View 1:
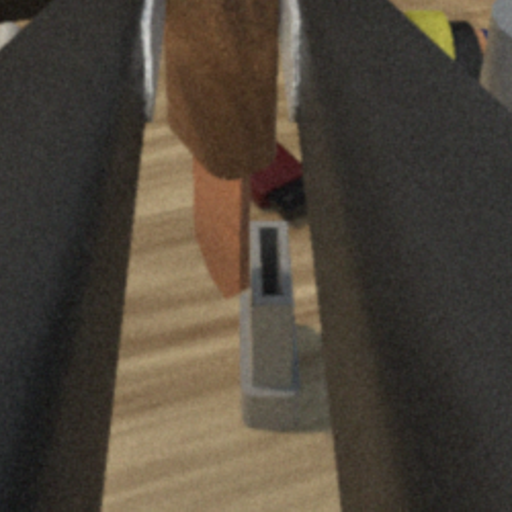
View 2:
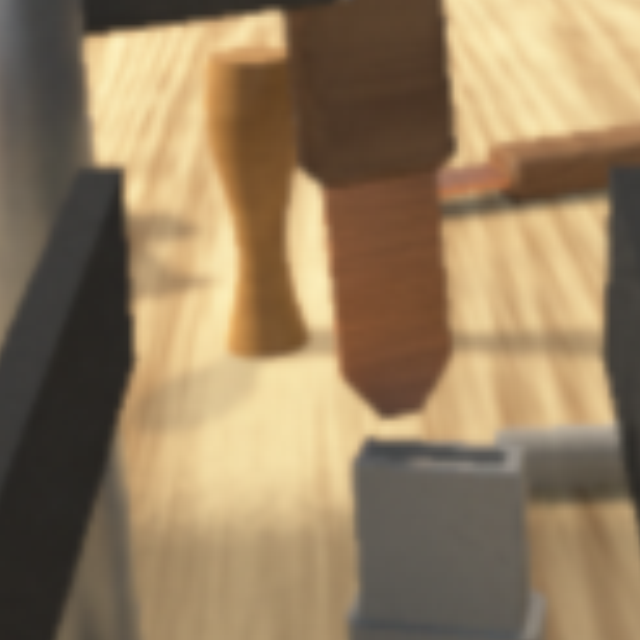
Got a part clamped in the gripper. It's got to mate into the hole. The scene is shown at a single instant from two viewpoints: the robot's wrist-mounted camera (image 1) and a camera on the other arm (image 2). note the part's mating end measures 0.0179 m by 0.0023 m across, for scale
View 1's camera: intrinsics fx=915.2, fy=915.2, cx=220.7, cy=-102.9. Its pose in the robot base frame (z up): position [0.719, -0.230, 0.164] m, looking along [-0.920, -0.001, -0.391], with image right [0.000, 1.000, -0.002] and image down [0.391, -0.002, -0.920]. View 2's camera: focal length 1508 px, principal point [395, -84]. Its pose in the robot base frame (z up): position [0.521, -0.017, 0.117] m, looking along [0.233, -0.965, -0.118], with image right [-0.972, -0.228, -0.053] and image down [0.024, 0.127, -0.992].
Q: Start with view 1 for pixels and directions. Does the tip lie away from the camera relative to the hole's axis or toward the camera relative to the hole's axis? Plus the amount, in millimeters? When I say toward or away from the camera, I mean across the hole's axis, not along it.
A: Toward, 8 mm

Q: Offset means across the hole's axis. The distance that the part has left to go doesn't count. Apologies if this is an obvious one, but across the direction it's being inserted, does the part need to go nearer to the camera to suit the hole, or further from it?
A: further

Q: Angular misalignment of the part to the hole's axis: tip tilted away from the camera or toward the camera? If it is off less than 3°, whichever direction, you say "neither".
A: neither

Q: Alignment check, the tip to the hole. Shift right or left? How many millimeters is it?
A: Right, 10 mm

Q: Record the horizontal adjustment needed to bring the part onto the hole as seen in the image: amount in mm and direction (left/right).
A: 10 mm right

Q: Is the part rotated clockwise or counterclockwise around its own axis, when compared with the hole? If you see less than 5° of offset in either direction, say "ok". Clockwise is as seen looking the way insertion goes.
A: Counterclockwise

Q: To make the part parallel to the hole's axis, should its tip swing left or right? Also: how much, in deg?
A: Left, 0.1°
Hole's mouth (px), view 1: [270, 260]
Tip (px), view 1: [221, 288]
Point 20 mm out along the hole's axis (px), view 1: [272, 186]
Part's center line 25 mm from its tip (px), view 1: [220, 196]
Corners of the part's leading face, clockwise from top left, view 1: [211, 278], [215, 276], [231, 297], [226, 299]
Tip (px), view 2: [401, 415]
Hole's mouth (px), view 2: [438, 453]
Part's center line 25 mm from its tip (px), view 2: [386, 256]
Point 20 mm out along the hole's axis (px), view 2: [431, 319]
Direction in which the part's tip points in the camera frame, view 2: [0.09, 0.99, 0.11]
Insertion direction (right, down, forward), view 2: [0.05, 0.99, 0.12]
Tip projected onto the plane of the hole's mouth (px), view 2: [401, 417]
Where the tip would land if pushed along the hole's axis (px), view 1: [221, 288]
